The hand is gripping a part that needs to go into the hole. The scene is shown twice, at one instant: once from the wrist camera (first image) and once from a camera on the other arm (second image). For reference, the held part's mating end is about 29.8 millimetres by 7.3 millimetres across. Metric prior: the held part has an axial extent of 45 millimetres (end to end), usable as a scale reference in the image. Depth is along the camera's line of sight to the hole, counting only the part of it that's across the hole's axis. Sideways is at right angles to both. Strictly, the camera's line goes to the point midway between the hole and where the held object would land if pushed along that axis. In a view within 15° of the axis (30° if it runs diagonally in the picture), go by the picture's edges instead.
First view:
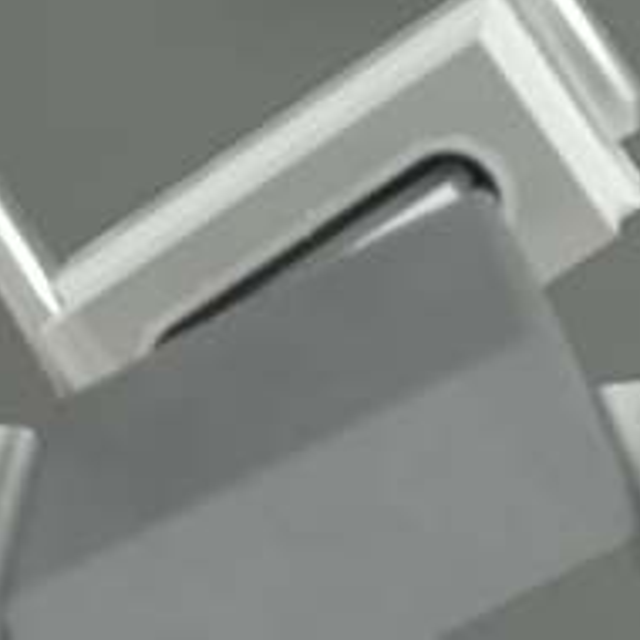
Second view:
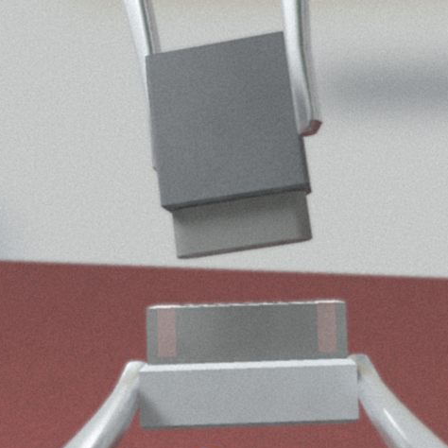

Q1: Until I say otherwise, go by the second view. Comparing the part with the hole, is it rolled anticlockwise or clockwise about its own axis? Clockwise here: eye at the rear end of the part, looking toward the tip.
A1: clockwise
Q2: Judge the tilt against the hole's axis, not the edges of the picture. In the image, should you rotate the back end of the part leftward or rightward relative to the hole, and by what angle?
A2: Rightward, 5.7°
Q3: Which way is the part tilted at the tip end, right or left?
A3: Right
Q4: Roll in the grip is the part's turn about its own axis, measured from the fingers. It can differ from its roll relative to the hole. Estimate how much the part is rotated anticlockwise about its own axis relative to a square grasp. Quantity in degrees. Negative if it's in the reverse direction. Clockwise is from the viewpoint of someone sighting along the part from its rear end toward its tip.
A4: 23.6
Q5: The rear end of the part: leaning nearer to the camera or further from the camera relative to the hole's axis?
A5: further
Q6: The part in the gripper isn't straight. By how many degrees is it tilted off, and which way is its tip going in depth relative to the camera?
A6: 4.6°, tip toward the camera
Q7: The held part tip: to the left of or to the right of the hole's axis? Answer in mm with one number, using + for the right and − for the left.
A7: 0.0
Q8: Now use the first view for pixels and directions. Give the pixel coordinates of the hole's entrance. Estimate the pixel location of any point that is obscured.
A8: (323, 286)
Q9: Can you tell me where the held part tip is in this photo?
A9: (306, 329)
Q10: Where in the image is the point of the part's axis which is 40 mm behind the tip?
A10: (319, 535)
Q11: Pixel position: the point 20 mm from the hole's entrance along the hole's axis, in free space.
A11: (292, 362)
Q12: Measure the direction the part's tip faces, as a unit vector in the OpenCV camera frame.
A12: [-0.02, -0.09, 1.00]
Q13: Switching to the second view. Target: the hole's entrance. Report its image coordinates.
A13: (246, 303)
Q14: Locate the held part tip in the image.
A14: (244, 249)
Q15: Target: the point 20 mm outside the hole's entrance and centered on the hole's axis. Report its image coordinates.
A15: (243, 211)
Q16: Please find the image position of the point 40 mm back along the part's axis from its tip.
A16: (221, 73)
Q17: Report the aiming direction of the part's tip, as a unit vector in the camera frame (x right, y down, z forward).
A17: [0.13, 0.98, -0.16]
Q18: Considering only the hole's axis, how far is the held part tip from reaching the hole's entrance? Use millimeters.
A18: 11.8 mm
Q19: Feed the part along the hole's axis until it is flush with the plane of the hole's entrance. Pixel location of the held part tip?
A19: (246, 303)
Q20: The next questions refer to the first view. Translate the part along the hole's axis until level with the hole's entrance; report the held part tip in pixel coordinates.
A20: (324, 286)
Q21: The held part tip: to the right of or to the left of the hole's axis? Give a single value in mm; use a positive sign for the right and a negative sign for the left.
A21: 0.0
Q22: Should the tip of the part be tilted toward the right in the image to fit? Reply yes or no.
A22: yes
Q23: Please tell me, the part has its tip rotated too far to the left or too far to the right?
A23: Too far to the left.
